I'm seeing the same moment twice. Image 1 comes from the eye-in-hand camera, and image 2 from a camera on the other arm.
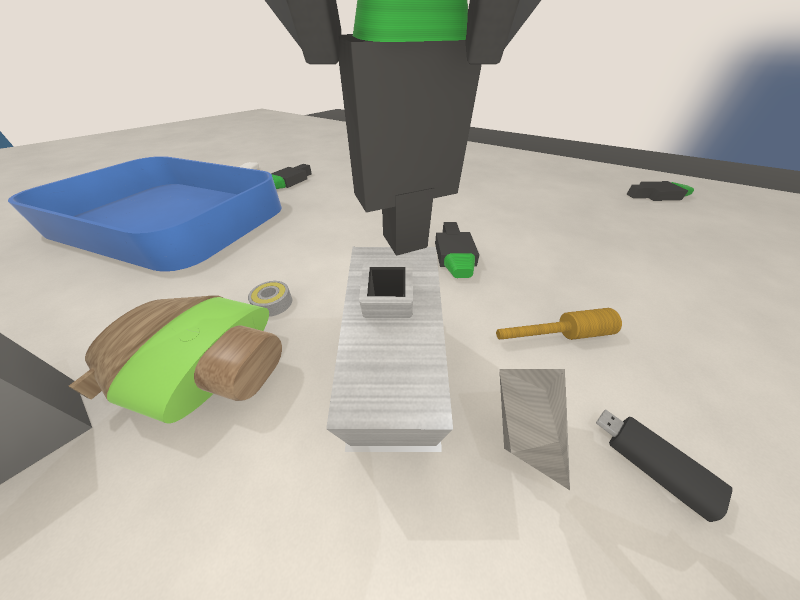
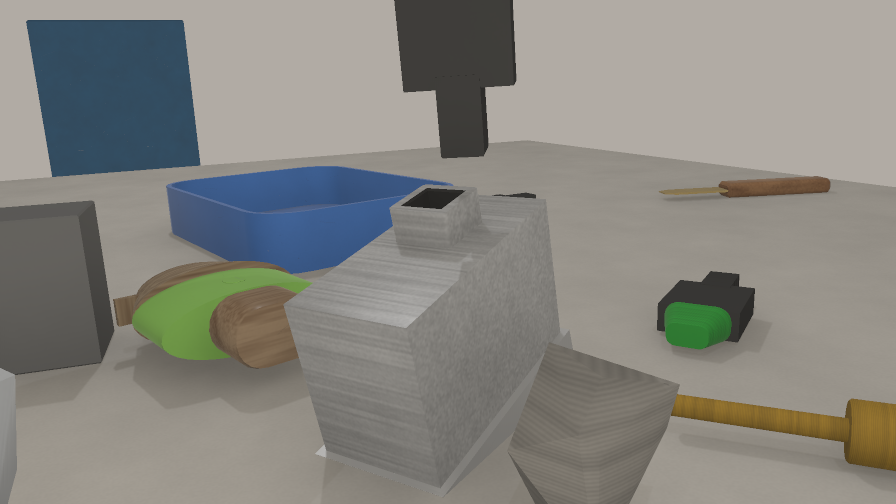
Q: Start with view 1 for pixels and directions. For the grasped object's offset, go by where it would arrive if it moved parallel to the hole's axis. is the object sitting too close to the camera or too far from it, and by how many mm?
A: too far from the camera, 8 mm
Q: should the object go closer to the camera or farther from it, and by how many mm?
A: closer to the camera, 8 mm
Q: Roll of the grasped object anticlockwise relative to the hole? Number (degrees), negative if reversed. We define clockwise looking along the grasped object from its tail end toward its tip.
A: 23
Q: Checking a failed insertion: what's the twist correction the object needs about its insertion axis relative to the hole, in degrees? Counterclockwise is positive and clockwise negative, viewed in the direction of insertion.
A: -23°
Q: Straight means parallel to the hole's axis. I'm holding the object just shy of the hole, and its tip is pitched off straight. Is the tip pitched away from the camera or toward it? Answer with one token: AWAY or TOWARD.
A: TOWARD
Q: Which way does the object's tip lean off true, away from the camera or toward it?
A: Toward
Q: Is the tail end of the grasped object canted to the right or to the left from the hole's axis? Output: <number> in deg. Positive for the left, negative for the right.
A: -1
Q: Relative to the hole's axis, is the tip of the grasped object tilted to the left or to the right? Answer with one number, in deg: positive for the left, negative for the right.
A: 1
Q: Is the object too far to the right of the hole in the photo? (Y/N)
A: Y
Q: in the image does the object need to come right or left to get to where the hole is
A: left
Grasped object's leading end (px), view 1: (404, 242)
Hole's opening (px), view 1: (386, 281)
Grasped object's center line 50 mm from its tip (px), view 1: (413, 7)
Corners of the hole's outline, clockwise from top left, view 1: (371, 268), (403, 268), (403, 295), (368, 295)
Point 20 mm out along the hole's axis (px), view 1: (383, 234)
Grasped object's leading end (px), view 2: (465, 153)
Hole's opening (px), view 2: (433, 198)
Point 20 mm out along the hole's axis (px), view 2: (419, 118)
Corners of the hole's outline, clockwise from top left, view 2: (403, 205), (427, 188), (463, 191), (440, 208)
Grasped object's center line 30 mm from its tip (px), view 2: (456, 24)
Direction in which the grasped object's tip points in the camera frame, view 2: [0.08, 0.94, 0.33]
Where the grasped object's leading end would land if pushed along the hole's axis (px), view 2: (470, 186)
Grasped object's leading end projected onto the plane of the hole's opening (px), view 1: (404, 261)
